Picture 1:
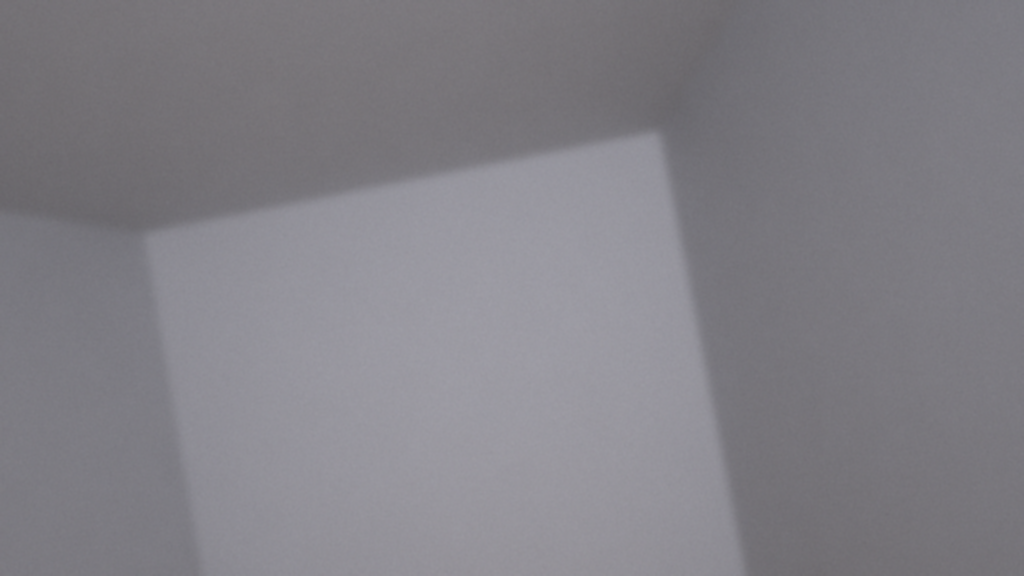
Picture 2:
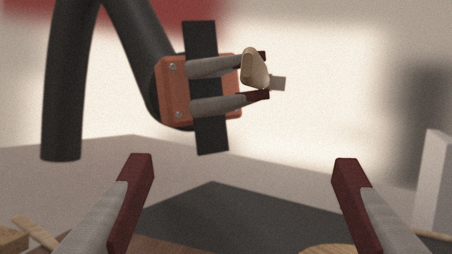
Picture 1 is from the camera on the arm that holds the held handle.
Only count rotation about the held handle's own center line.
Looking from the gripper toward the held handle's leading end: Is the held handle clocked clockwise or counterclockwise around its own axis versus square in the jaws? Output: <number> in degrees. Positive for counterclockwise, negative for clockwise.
12
